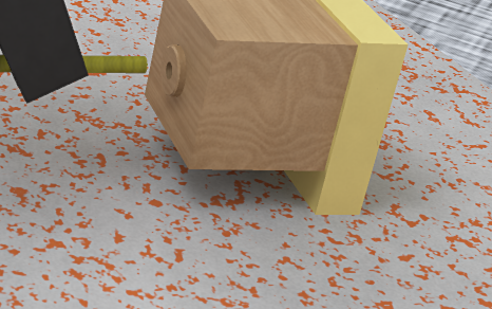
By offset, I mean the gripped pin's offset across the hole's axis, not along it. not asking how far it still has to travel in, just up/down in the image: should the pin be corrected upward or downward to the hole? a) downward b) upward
a
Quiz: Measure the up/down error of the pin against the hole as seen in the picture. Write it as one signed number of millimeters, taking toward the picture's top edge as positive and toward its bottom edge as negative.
+1.3 mm
